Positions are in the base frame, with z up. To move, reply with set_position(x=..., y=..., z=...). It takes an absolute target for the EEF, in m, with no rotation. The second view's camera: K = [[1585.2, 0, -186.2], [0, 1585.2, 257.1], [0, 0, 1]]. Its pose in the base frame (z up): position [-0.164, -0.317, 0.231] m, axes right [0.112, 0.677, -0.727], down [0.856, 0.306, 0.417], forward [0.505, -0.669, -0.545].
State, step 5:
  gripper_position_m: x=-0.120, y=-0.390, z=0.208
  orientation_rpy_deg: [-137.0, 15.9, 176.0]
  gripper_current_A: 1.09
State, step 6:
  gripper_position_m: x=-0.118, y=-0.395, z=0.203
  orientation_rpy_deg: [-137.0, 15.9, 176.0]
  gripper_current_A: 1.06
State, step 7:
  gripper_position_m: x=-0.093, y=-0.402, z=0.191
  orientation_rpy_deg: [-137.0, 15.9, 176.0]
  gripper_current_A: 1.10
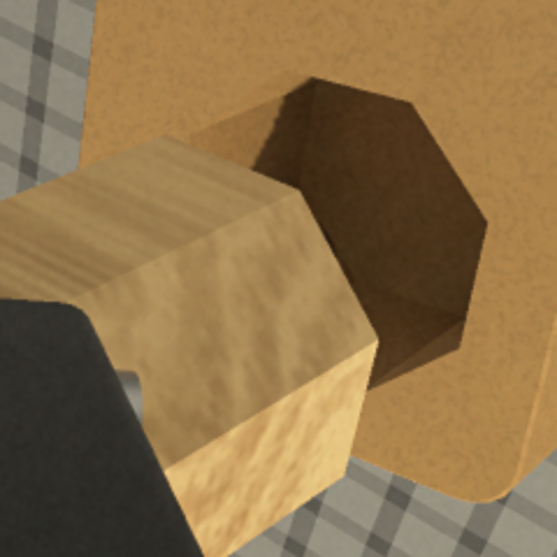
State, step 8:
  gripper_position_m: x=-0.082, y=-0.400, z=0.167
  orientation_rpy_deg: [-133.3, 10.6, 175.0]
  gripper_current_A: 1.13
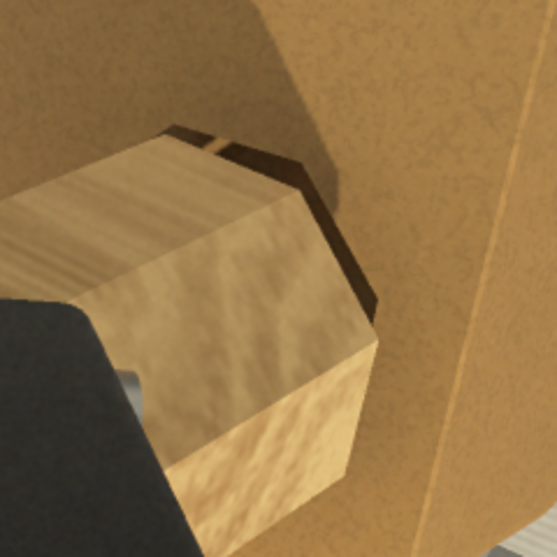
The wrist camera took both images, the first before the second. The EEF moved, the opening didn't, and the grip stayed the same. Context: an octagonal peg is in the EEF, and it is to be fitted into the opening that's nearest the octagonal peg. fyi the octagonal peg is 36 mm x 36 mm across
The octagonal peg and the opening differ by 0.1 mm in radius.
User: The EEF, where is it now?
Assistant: x=-0.082, y=-0.400, z=0.167
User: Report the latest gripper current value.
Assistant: 1.13 A
